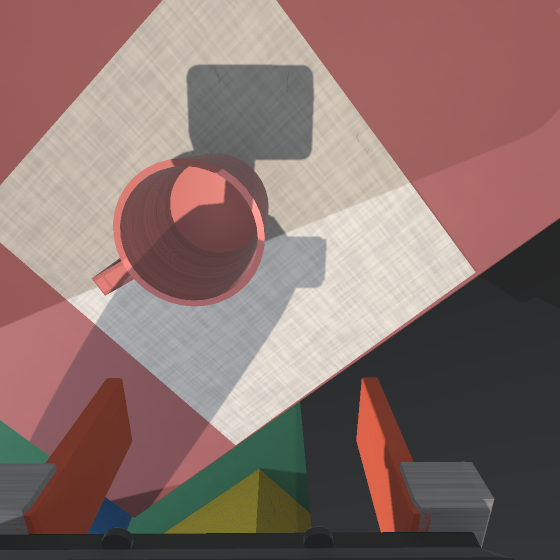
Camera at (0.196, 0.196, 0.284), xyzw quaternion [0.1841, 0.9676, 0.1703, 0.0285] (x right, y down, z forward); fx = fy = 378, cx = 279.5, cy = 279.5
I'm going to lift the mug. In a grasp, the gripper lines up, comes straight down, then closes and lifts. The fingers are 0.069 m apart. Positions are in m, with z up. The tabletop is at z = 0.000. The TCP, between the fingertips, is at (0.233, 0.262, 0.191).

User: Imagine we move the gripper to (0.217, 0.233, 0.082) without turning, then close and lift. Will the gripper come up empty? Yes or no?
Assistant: No
